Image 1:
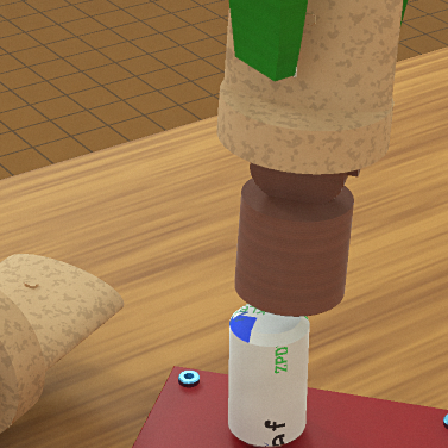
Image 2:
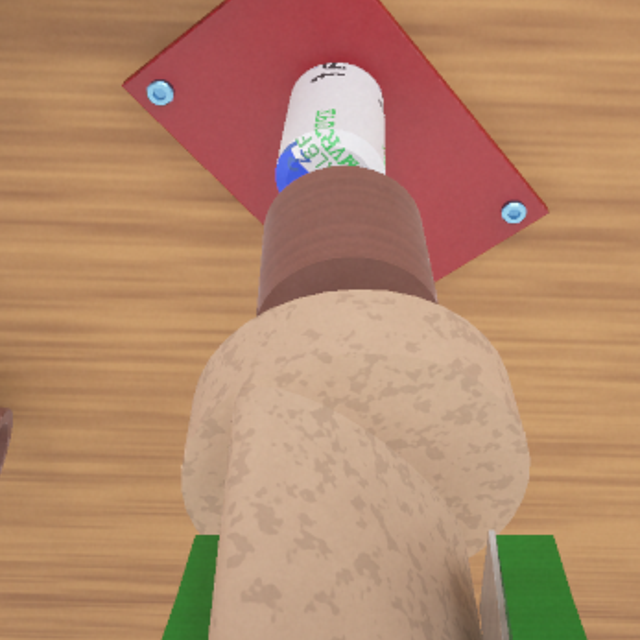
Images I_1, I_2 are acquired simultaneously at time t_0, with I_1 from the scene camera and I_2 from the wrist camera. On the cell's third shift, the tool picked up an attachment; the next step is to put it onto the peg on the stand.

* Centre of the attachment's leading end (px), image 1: (289, 288)
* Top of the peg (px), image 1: (269, 316)
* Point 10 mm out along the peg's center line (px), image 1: (270, 278)
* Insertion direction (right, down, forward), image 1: [-0.03, 0.92, 0.39]
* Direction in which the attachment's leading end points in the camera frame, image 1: [-0.08, 0.93, 0.35]
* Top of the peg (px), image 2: (330, 183)
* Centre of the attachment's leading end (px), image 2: (343, 232)
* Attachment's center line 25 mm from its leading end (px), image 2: (349, 342)
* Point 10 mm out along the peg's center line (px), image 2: (326, 218)
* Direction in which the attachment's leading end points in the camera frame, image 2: [-0.07, -0.48, 0.87]
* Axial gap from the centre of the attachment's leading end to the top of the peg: 8 mm
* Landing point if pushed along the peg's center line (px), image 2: (344, 203)
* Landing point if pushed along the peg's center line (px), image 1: (288, 320)

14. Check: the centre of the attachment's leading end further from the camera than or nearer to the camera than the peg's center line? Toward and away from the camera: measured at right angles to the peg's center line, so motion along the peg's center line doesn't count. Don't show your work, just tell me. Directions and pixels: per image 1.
Nearer

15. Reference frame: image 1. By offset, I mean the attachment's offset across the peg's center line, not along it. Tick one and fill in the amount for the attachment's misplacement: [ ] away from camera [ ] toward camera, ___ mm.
Toward camera, 1 mm

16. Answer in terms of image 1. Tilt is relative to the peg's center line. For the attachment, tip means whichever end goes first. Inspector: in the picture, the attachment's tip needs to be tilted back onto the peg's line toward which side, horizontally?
Right

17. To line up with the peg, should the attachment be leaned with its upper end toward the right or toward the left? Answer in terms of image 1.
Its upper end should be leaned toward the left.

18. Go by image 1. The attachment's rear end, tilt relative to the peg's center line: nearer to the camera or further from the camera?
Further
